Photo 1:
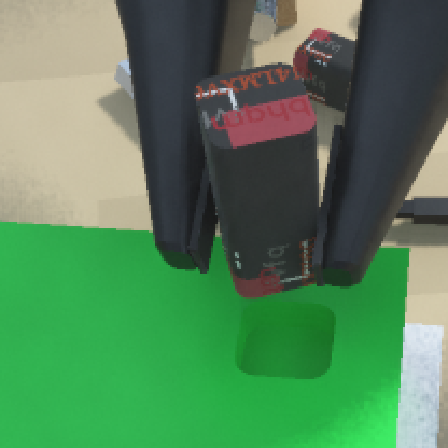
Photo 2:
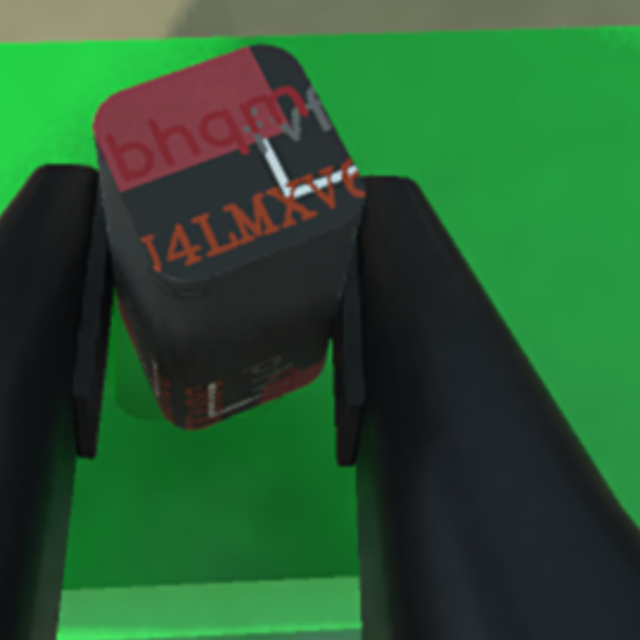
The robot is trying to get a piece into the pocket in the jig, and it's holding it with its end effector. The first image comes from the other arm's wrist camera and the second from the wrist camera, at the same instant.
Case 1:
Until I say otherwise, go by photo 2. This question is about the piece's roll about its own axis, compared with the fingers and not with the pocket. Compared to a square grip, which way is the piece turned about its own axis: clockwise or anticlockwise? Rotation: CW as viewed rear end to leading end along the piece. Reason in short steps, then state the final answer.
Across its leading end, its midline runs from (140, 362) to (300, 297)
Square in the fingers, that would run from (134, 326) to (308, 332)
So it's rolled about 25° anticlockwise
Final answer: anticlockwise
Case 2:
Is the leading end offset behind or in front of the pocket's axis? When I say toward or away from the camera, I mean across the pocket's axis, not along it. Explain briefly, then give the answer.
Photo 2: leading end at (221, 329), pocket at (197, 332)
Photo 1: leading end at (272, 258), pocket at (285, 338)
Let g be the gap along the axis, d the offset away from photo 2's camera, and s the offset to the right in photo 2
s ≈ 2.1 mm
In photo 2 it looks 0.1 mm out along the axis: 0.34 g + 0.94 d - 0.02 s = 0.1
In photo 1 it looks 13.4 mm out along the axis: 0.62 g - 0.77 d + 0.14 s = 13.4
Solving: g = 14.7 mm, d = -5.2 mm
Final answer: in front
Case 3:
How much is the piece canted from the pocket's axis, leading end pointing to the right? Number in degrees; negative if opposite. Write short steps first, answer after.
Leading end at (221, 329)
30 mm back along its center line: (227, 162)
If it were straight, that would be at (219, 173)
The difference has a component of 8.2 px to the right
At about 15.2 px/mm, that's 8.2 / 15.2 = 0.5 mm
Its rear end leans asin(0.5 / 30) = 1° that way, so its leading end points to the left
Final answer: -1
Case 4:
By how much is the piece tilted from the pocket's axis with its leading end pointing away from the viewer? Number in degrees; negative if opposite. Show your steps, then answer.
Leading end at (221, 329)
30 mm back along its center line: (227, 162)
If it were straight, that would be at (219, 173)
The difference has a component of 10.4 px away from the viewer
At about 13.57 px/mm, that's 10.4 / 13.57 = 0.8 mm
Its rear end leans asin(0.8 / 30) = 2° that way, so its leading end points toward the viewer
Final answer: -2
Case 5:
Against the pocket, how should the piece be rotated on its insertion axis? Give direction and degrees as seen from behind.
Clockwise 21°
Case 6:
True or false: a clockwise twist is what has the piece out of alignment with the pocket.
False
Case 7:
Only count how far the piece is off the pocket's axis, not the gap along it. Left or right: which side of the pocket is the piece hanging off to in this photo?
right
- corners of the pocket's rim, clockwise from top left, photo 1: (245, 298), (337, 304), (328, 381), (231, 373)
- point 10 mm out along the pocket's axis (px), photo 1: (282, 301)
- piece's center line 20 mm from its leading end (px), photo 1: (261, 165)
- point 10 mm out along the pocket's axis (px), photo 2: (195, 295)
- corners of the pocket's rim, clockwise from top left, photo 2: (109, 254), (281, 248), (290, 415), (109, 422)
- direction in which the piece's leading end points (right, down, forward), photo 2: [-0.04, 0.47, 0.88]
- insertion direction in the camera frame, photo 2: [-0.03, 0.45, 0.89]
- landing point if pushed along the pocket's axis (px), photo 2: (221, 382)
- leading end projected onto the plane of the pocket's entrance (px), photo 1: (277, 315)
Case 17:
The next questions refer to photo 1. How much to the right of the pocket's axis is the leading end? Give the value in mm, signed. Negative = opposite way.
-1.2
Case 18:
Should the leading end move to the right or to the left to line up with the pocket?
right
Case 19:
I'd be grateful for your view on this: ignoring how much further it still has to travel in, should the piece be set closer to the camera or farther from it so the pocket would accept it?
closer
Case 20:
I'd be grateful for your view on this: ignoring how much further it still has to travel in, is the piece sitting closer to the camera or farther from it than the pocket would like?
farther
